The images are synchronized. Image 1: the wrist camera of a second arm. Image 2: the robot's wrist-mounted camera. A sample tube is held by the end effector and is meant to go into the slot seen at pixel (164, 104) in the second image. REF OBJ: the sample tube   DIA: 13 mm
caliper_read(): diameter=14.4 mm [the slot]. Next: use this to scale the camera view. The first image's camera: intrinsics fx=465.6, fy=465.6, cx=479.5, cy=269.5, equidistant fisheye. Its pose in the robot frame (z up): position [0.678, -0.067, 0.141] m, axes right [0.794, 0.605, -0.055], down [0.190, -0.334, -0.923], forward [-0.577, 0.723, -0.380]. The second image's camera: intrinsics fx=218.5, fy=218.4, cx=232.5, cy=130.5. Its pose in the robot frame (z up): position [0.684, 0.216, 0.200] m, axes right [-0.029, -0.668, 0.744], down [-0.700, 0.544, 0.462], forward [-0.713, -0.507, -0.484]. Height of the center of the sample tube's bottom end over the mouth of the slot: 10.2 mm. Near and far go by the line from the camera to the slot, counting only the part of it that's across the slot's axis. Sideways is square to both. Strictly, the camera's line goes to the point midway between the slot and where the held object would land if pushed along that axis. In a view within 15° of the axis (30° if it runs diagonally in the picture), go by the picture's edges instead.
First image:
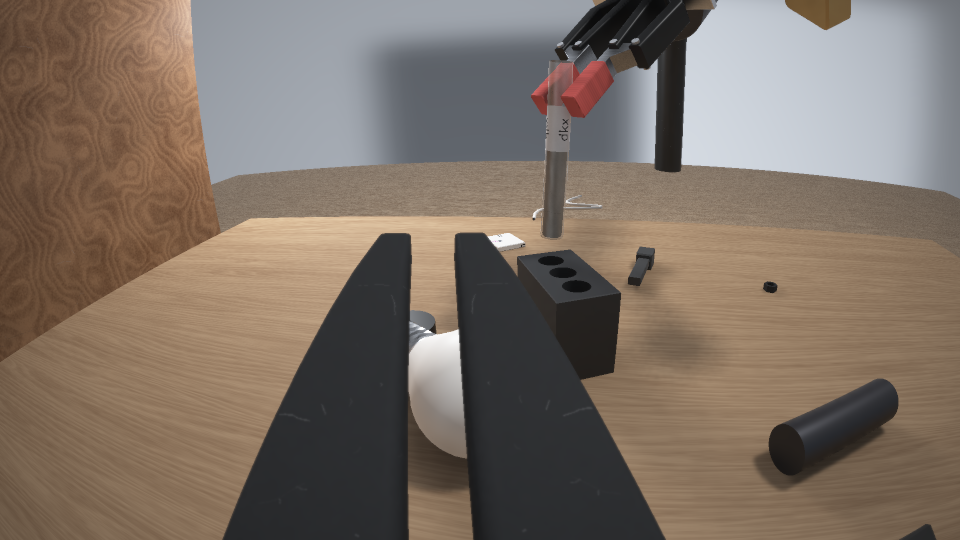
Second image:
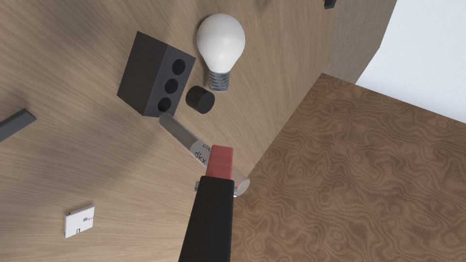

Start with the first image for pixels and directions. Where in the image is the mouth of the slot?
[551, 260]
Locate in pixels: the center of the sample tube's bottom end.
[551, 236]
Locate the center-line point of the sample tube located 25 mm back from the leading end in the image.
[554, 193]
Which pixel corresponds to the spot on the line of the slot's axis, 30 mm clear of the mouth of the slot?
[550, 208]
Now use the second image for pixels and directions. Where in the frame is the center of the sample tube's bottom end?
[163, 119]
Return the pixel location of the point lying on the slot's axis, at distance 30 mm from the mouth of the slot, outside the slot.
[185, 119]
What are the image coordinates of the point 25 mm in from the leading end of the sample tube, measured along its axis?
[179, 132]
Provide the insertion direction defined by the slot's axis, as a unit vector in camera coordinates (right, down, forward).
[-0.74, -0.46, 0.48]
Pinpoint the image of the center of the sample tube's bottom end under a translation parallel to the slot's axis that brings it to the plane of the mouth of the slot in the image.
[157, 114]
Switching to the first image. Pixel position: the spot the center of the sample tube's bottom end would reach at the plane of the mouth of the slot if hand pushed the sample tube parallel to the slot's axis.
[551, 253]
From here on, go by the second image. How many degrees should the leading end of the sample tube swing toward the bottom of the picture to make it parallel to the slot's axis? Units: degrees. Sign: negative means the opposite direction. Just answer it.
2.9
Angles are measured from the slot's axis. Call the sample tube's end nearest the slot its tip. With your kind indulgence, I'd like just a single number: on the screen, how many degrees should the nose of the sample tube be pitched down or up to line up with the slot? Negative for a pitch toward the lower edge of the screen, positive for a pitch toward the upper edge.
-2.9°
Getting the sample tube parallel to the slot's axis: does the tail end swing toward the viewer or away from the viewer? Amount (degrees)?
4.2° away
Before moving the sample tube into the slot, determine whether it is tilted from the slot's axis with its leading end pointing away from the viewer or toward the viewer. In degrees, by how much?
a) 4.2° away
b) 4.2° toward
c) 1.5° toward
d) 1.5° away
a
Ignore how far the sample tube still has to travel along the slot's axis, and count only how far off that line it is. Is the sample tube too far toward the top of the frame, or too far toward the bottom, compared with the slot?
Too far toward the bottom
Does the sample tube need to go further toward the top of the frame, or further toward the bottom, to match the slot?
Further toward the top
